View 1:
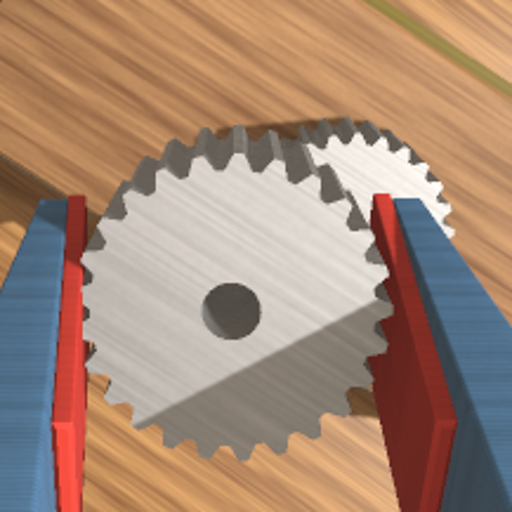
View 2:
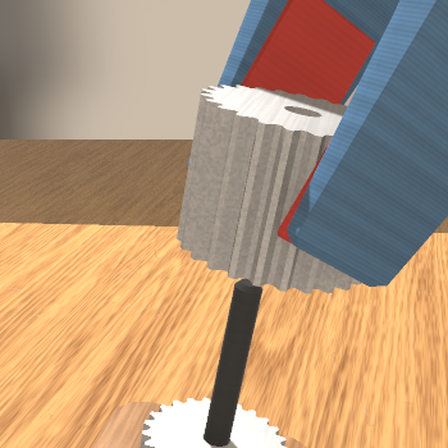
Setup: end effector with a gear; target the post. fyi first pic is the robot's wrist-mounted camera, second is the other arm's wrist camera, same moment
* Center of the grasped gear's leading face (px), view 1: [232, 259]
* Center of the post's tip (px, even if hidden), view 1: [377, 292]
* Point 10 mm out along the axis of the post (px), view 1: [386, 313]
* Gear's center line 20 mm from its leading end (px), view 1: [231, 304]
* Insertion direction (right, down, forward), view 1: [0.07, -0.22, 0.97]
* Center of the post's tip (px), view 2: [249, 282]
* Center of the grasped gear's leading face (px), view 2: [272, 251]
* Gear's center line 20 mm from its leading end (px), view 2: [299, 128]
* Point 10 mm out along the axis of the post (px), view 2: [260, 233]
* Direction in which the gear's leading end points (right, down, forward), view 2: [-0.19, 0.90, 0.40]
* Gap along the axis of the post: 14.2 mm
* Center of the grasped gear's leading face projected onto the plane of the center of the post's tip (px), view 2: [254, 329]
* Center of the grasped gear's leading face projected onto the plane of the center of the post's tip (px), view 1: [232, 234]

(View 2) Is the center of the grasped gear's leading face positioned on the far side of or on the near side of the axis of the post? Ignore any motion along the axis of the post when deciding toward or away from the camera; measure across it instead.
Near side

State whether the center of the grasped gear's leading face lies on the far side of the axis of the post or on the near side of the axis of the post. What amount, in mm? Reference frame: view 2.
Near side, 19.3 mm

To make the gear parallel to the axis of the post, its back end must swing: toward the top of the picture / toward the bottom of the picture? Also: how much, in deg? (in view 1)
0.0°
